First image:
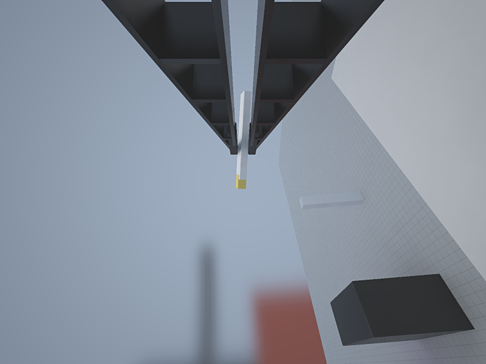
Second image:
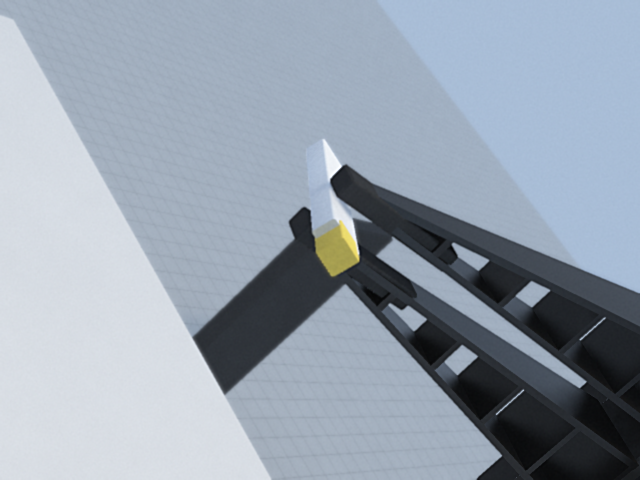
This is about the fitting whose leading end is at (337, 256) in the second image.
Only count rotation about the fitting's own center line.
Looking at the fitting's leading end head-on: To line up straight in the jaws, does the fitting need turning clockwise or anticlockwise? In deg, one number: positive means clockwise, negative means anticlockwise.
-16
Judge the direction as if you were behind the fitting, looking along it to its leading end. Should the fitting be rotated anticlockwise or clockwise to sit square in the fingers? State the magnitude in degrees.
16° clockwise
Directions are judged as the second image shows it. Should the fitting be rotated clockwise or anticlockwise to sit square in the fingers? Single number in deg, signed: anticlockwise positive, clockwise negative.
16
